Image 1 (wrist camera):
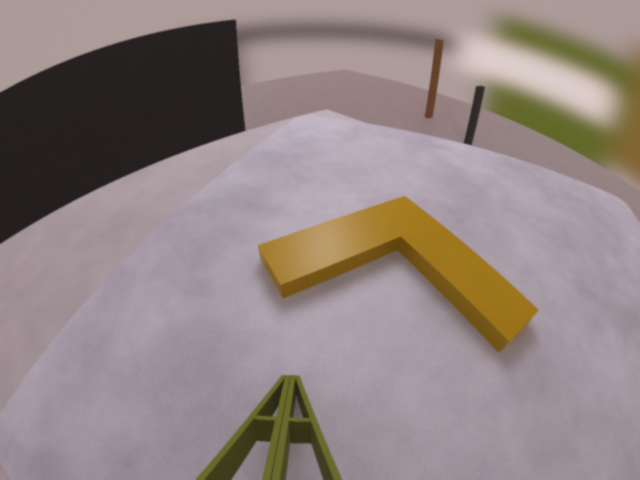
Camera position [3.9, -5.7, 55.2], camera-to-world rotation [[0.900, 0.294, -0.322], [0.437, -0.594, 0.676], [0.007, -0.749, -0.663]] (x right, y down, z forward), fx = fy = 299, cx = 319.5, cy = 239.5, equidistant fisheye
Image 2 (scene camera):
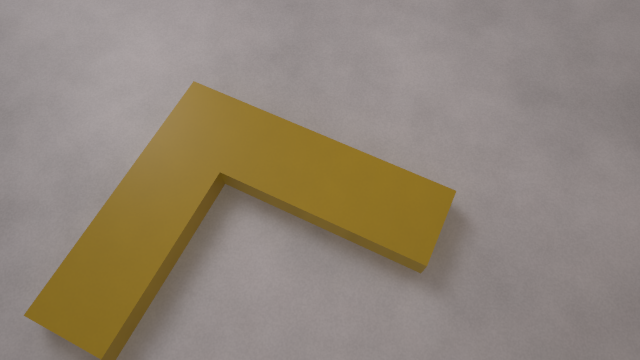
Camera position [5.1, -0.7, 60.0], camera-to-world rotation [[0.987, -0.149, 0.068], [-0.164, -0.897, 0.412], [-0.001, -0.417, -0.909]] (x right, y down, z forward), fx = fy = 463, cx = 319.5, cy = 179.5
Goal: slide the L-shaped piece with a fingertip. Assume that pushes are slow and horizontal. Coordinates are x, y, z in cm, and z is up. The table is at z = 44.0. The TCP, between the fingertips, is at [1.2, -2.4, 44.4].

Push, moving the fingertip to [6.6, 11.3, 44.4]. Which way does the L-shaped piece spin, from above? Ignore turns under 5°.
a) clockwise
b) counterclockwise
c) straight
b

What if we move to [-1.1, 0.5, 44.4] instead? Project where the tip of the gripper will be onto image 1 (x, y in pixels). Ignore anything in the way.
[277, 306]
